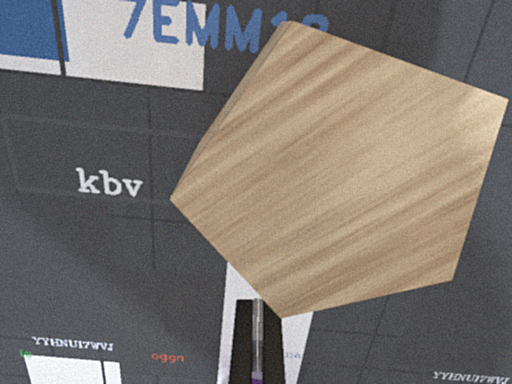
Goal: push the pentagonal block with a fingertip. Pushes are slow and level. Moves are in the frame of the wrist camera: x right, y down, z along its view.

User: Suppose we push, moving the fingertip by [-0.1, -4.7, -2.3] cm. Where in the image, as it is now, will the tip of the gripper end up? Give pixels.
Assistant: [254, 175]

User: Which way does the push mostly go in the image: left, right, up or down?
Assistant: up

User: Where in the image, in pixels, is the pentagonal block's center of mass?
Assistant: [323, 166]

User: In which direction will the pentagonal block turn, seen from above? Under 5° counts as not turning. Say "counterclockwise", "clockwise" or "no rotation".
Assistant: clockwise

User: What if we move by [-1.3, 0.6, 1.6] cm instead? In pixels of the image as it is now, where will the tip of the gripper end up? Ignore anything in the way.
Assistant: [223, 314]

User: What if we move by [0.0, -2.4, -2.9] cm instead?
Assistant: [258, 261]

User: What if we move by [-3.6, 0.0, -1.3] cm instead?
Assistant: [141, 328]
